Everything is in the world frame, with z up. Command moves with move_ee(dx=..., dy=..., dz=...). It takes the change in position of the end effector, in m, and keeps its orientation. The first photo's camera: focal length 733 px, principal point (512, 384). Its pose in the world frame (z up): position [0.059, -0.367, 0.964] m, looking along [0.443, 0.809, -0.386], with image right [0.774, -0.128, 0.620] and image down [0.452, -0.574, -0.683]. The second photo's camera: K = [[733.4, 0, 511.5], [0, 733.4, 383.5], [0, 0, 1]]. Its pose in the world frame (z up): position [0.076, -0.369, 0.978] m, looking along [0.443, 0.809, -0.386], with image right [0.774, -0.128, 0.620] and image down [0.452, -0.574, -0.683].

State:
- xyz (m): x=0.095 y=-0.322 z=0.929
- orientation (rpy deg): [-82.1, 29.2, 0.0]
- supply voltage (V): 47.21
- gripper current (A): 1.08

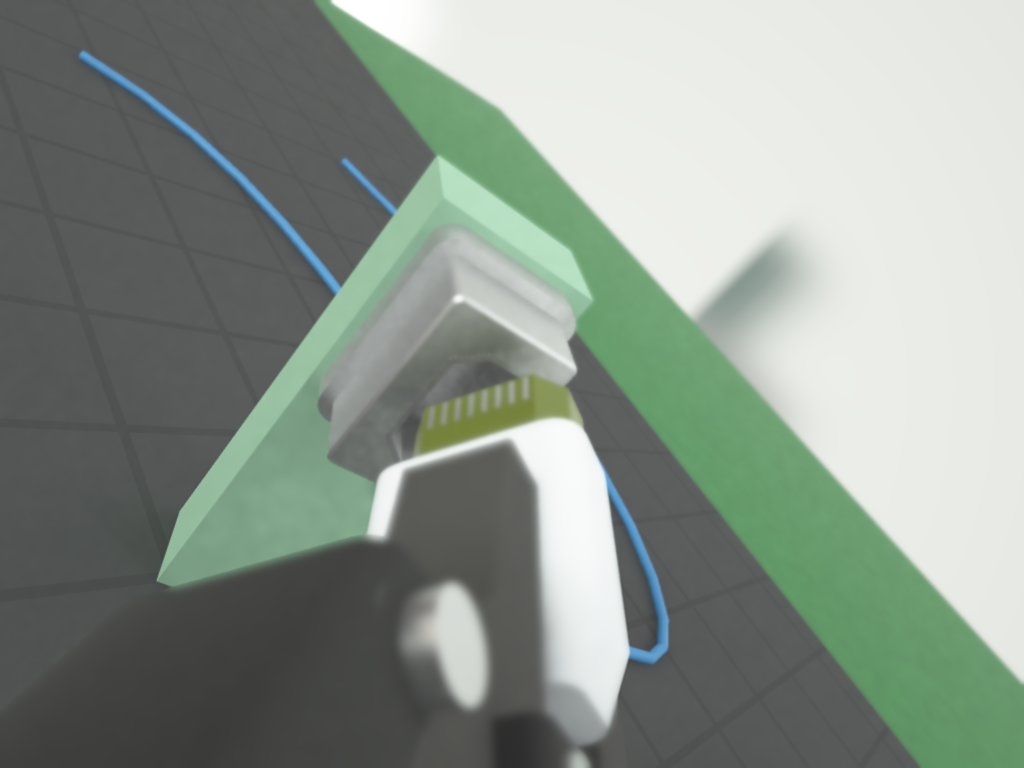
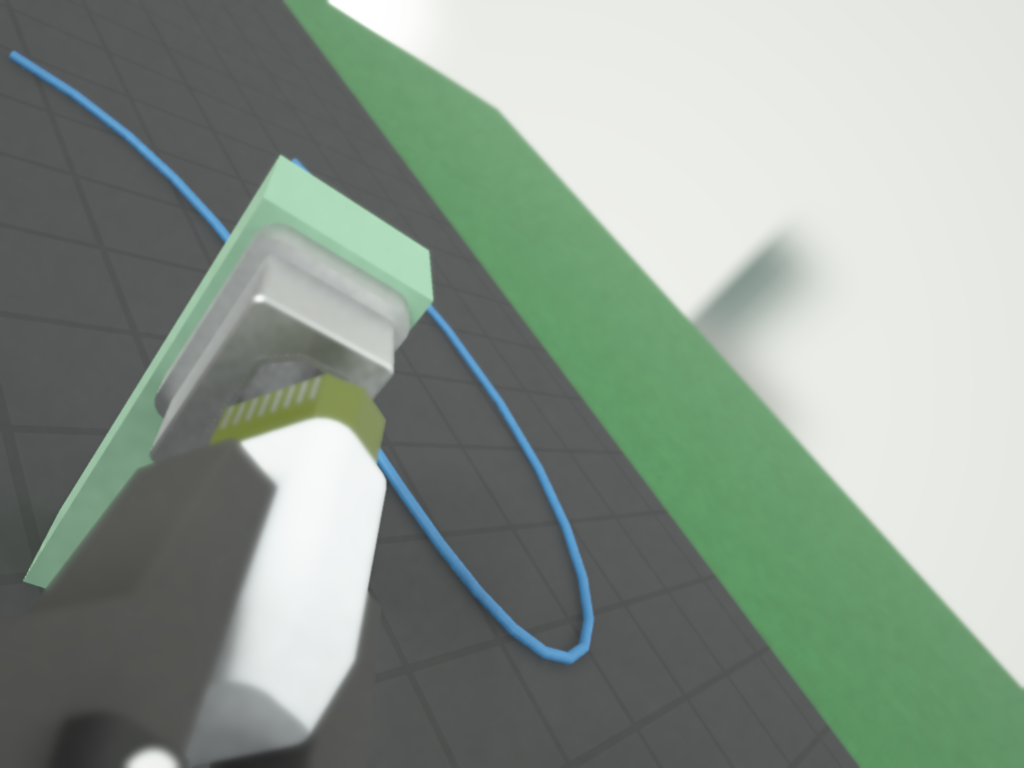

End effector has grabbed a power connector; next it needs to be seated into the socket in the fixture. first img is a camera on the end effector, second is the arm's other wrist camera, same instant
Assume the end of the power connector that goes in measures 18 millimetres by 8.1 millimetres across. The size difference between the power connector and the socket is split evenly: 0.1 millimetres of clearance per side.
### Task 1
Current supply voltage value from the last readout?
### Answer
47.21 V
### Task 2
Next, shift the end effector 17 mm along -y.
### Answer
move_ee(dx=0.000, dy=-0.017, dz=0.000)
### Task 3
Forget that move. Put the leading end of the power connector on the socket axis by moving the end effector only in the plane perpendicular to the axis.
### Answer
move_ee(dx=-0.001, dy=0.000, dz=-0.006)
